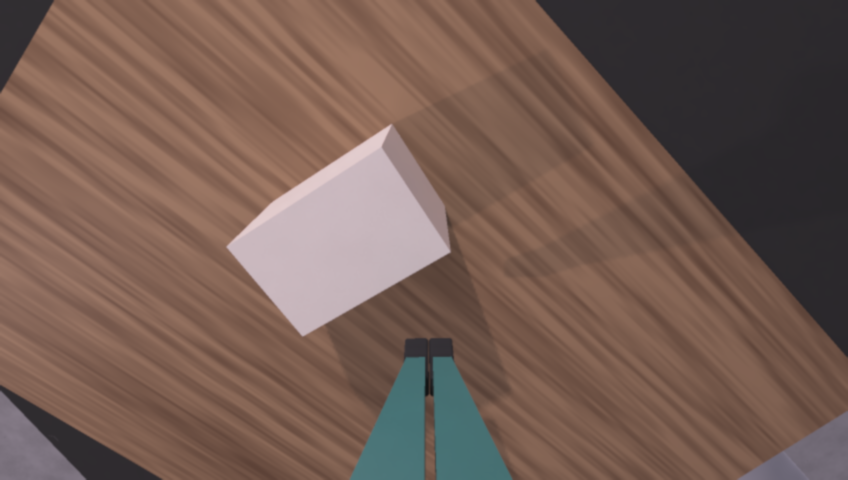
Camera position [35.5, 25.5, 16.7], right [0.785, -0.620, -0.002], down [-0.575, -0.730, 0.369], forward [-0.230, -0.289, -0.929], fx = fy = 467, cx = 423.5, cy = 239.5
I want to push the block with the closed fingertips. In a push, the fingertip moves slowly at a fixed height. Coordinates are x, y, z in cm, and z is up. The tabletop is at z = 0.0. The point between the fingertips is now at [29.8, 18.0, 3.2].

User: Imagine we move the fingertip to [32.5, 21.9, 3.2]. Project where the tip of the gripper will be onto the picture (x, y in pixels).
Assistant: [419, 216]

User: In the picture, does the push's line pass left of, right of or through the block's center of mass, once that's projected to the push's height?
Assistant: Right of it

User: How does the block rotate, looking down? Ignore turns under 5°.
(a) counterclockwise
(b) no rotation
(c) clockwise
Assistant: a
